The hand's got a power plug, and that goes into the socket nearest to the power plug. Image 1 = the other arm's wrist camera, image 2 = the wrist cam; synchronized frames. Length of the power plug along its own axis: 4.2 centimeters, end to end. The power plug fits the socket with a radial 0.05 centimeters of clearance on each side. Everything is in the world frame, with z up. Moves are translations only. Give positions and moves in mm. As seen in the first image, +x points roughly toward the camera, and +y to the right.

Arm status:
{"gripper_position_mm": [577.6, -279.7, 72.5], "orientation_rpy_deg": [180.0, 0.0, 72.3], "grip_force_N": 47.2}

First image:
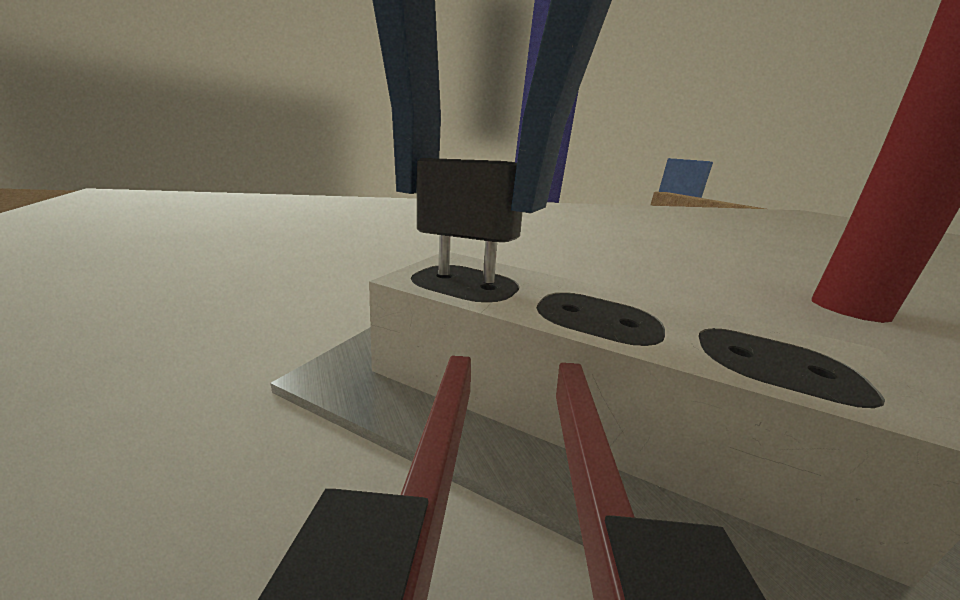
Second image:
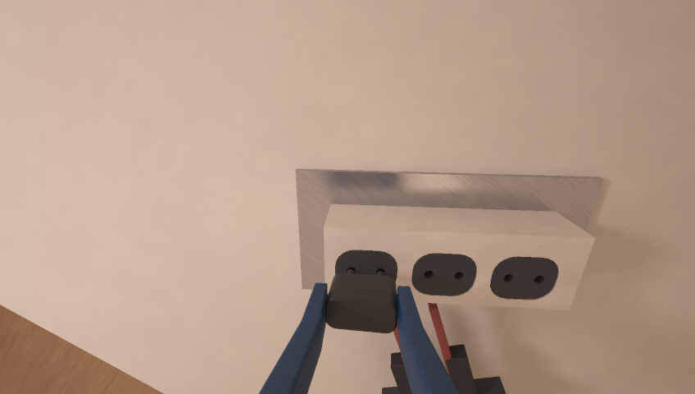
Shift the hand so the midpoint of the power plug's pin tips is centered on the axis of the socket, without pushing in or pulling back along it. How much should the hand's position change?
[0.1, 0.2, 0.0]
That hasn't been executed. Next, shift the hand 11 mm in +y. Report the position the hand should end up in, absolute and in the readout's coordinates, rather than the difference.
[577.6, -268.7, 72.5]
